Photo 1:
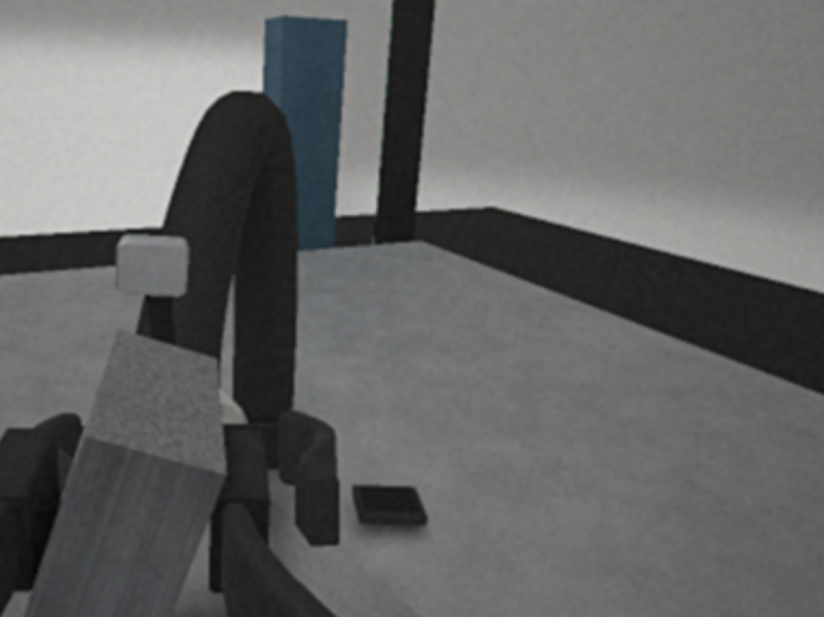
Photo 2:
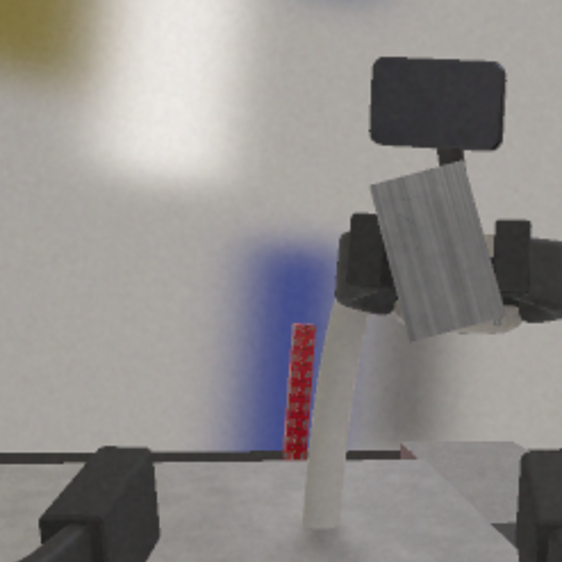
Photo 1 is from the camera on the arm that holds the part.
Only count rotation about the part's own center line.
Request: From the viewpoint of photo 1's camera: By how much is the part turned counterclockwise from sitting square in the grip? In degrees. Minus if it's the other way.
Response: -18.0
